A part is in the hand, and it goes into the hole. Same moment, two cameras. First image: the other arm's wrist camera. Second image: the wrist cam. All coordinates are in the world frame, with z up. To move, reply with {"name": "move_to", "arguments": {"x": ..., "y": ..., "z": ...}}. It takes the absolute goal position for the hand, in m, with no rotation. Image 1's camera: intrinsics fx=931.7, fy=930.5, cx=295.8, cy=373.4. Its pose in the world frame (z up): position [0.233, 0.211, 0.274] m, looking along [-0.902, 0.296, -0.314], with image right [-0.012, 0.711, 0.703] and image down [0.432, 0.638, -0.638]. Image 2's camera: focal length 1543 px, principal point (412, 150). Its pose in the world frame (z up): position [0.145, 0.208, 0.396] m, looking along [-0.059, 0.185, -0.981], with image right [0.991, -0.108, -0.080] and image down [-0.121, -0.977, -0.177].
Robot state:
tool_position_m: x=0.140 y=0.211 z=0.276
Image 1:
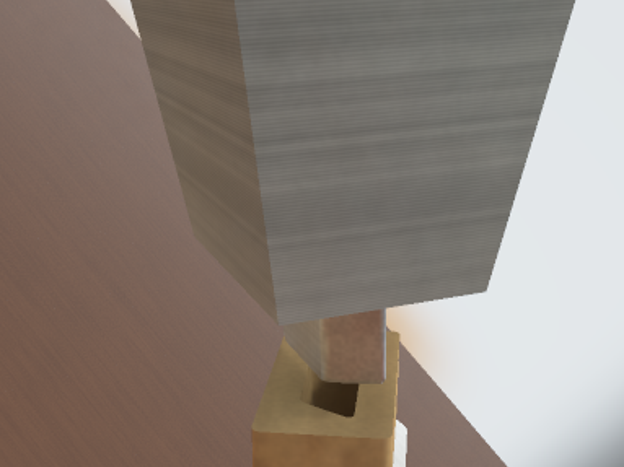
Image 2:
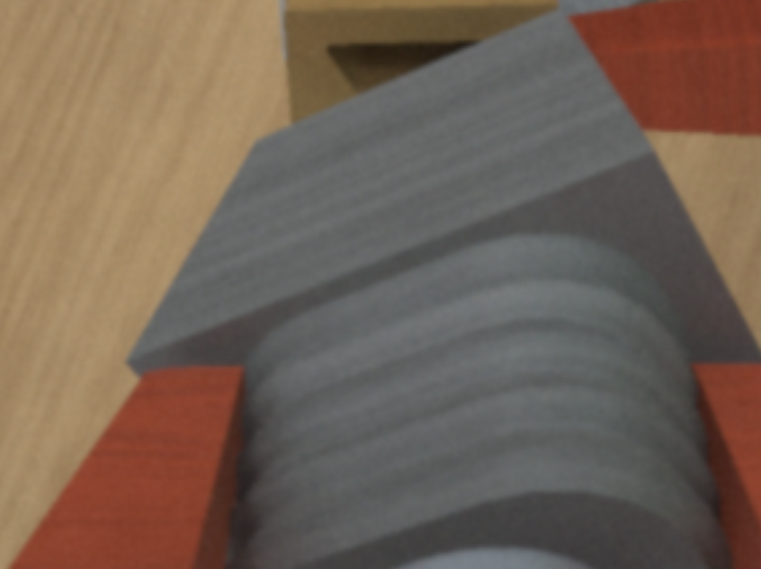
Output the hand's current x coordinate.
0.140

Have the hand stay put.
{"name": "move_to", "arguments": {"x": 0.140, "y": 0.211, "z": 0.276}}
